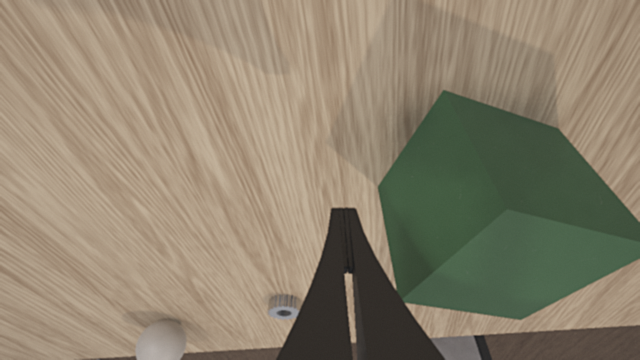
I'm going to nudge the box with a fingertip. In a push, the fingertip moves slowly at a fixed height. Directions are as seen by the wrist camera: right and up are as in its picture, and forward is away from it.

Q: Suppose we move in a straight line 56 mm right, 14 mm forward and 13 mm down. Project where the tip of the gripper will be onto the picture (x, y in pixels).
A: [477, 238]

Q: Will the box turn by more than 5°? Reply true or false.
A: false

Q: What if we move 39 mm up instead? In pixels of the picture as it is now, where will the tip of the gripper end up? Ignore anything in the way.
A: [342, 102]

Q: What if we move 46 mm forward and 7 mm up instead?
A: [336, 188]
